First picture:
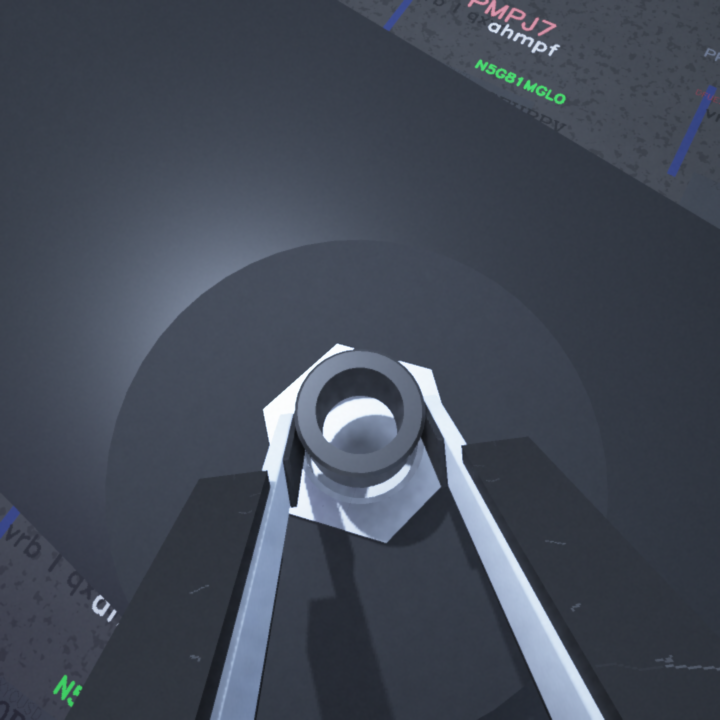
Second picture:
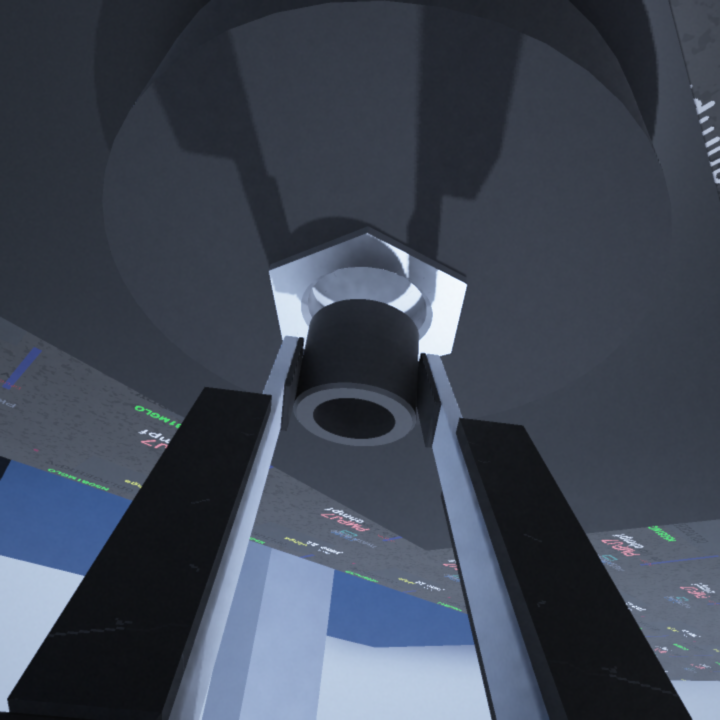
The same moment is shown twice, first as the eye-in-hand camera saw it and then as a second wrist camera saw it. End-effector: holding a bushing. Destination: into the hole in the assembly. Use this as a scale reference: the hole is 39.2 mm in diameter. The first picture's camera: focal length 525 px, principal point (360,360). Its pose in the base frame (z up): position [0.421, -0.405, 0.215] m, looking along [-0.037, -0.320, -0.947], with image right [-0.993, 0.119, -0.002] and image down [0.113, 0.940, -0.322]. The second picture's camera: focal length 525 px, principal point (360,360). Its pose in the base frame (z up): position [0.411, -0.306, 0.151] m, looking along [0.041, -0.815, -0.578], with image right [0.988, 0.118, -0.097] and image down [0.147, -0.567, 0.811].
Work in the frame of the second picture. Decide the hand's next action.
It's lined up and straight, so slide it straight in.
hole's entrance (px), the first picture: (360,437)
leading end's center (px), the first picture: (360,431)
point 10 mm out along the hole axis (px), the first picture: (360,431)
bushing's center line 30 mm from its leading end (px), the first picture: (359,409)
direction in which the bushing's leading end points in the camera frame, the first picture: [0.00, 0.32, 0.95]
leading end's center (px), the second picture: (363,336)
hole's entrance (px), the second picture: (366,314)
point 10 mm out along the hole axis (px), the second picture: (363,339)
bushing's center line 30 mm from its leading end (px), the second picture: (354,419)
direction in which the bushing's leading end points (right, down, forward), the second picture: [0.10, -0.81, 0.58]
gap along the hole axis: 8.7 mm
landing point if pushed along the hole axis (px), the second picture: (366,315)
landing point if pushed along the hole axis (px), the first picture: (360,436)

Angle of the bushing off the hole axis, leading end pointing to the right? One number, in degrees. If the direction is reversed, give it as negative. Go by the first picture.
0
